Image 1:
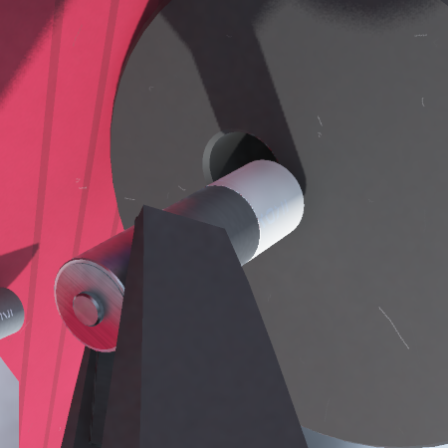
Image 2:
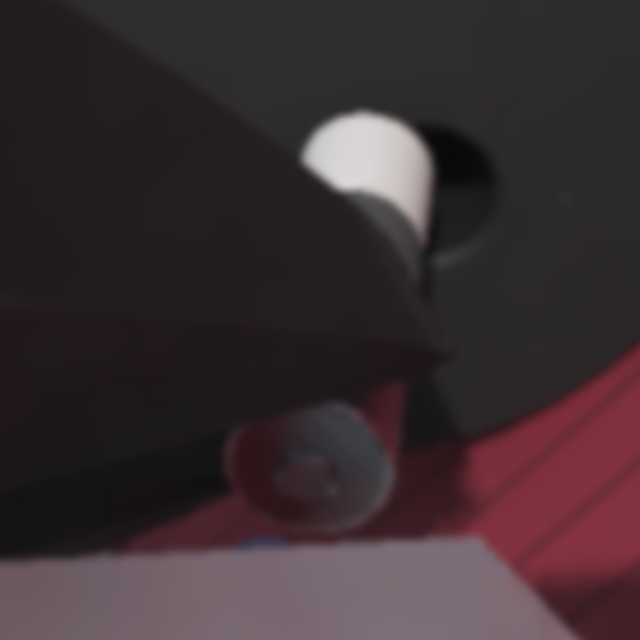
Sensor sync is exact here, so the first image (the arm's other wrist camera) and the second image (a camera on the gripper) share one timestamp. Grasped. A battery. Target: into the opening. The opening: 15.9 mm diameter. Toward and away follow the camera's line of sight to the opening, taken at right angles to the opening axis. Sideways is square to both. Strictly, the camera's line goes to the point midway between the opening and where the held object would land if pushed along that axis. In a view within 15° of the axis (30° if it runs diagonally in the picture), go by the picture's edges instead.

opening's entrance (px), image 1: (241, 175)
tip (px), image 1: (268, 198)
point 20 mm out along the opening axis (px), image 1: (176, 217)
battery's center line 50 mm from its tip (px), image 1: (91, 307)
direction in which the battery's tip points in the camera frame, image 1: [0.59, -0.37, 0.72]
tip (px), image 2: (366, 173)
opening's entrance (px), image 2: (425, 197)
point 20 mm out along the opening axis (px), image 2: (429, 285)
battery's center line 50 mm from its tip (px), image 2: (308, 469)
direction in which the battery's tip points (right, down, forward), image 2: [0.11, -0.54, 0.83]
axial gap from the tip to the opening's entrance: 3.0 mm
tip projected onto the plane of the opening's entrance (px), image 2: (367, 161)
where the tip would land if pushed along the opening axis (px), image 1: (277, 192)
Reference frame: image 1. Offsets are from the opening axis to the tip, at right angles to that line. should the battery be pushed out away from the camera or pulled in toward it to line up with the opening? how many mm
pushed out away from the camera, 4.8 mm
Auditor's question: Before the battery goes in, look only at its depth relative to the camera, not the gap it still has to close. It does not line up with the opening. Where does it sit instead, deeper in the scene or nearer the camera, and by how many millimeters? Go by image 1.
Nearer the camera, 4.8 mm
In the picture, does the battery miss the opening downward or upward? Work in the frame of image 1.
It misses downward in the picture.
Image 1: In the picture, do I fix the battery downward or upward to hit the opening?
Fix it upward in the picture.
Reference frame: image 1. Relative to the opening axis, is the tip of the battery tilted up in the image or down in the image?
down
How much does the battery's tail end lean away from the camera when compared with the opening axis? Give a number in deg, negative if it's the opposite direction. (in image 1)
-6
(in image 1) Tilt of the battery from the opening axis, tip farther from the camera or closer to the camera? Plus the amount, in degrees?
farther, 6°
